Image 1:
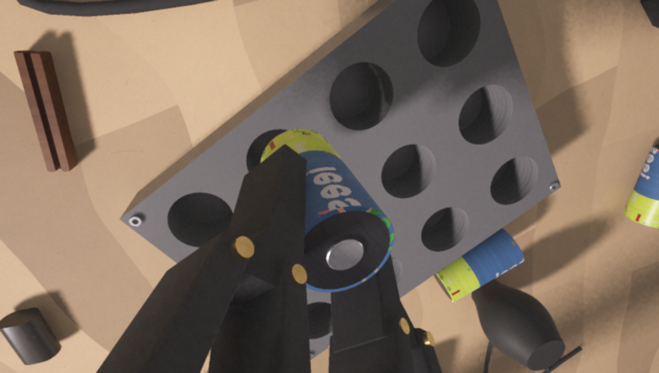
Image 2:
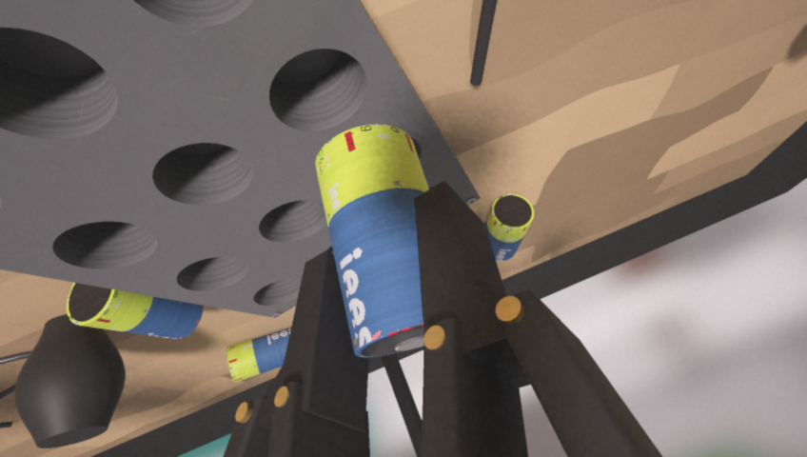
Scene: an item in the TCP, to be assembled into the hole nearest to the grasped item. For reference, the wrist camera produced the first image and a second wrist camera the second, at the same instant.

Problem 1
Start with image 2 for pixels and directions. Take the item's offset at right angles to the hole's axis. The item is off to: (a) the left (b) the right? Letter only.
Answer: b

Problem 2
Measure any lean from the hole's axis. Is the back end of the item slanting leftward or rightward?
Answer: It slants leftward.

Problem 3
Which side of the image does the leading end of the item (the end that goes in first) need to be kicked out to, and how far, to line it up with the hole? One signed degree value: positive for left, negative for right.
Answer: 7.3°

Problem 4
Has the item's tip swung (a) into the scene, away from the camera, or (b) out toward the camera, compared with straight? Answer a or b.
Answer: b

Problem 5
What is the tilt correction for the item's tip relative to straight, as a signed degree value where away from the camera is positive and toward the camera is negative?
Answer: +2.6°

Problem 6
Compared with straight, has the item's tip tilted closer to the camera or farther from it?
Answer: Closer to the camera.

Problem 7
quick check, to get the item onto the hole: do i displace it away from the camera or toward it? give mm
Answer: toward the camera, 8.3 mm

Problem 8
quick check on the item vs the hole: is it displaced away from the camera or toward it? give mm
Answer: away from the camera, 8.3 mm

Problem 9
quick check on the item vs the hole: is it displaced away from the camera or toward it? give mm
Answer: away from the camera, 8.3 mm
